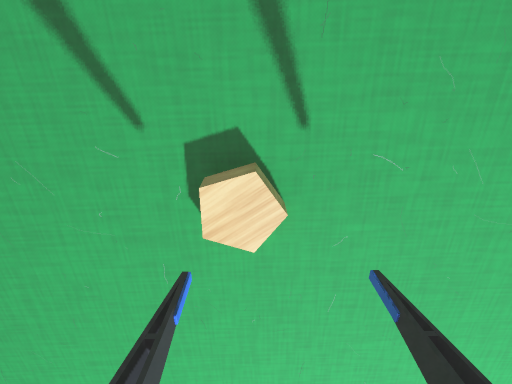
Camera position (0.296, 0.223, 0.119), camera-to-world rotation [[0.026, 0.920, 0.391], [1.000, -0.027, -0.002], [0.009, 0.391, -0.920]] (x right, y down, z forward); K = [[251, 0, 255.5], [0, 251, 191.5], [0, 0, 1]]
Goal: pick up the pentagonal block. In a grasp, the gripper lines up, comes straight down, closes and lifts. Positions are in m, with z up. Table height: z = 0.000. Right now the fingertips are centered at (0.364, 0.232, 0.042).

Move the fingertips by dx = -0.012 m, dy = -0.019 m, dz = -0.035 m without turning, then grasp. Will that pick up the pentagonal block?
Yes.
